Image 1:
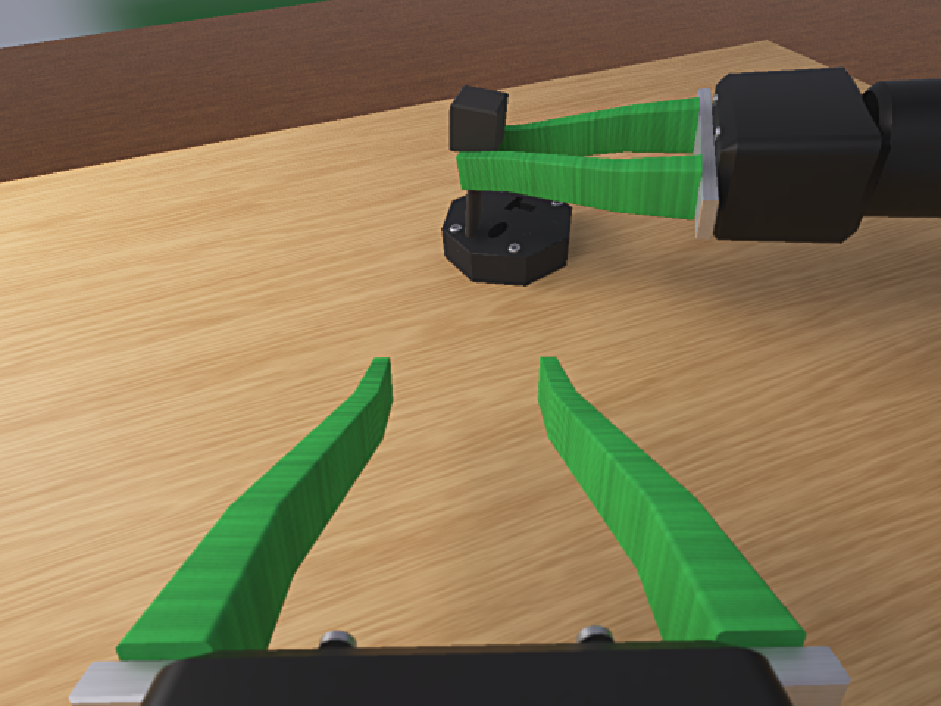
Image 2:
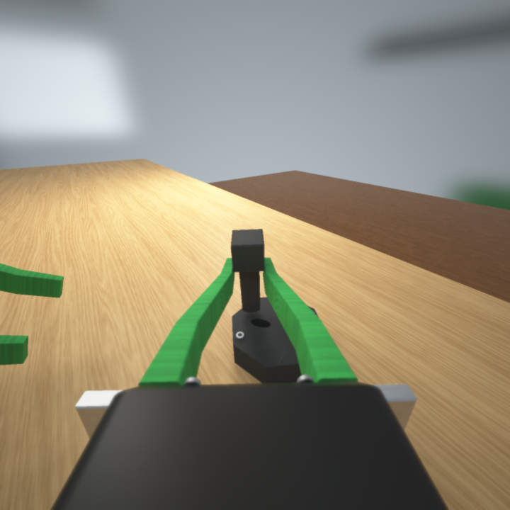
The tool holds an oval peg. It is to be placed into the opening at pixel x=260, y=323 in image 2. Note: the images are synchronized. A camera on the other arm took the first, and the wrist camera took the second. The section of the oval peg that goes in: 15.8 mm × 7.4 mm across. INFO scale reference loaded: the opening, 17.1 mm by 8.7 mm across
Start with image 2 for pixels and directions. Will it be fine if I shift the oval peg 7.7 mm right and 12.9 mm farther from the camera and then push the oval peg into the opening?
No. That move goes the wrong way. Swing the oval peg's back end 7 deg farther from the camera, pivoting on its tip. Twist it 18 deg clockwise, as seen from its back end. Move the oval peg 7.7 mm right and 12.9 mm closer to the camera. Then slide it straight in.
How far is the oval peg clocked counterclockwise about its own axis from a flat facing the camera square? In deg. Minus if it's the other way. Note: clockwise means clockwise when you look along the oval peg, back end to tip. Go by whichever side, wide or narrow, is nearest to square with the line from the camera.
-1
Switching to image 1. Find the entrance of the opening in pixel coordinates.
(497, 229)
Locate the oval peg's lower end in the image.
(472, 230)
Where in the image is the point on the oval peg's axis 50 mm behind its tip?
(477, 146)
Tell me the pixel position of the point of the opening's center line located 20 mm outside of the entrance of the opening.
(497, 198)
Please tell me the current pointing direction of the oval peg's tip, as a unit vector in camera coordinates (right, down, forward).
[-0.06, 0.64, 0.76]
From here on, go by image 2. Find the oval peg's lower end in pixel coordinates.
(251, 309)
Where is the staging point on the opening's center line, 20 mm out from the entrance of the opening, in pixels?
(260, 304)
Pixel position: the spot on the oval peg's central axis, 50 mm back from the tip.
(248, 264)
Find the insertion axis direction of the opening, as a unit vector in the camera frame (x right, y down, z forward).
[0.01, 0.87, 0.49]
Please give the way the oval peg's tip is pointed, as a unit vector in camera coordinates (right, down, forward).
[0.03, 0.81, 0.58]
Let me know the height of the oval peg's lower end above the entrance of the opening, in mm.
3.1 mm
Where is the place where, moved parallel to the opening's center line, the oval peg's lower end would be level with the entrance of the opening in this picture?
(251, 312)
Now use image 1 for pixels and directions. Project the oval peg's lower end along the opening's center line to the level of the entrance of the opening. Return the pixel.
(472, 234)
